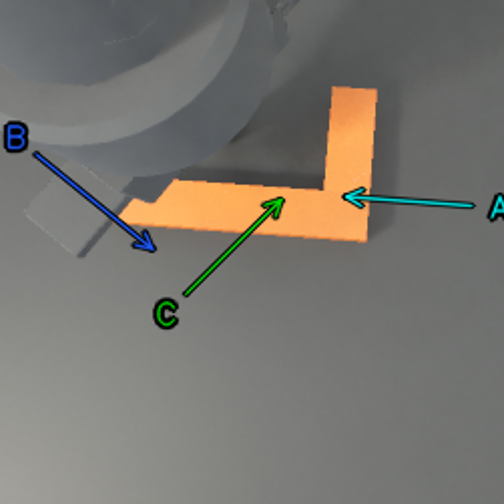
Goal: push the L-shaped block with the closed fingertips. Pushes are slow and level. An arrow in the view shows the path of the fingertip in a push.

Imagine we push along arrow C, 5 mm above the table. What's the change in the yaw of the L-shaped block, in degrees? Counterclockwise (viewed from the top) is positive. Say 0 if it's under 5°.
0
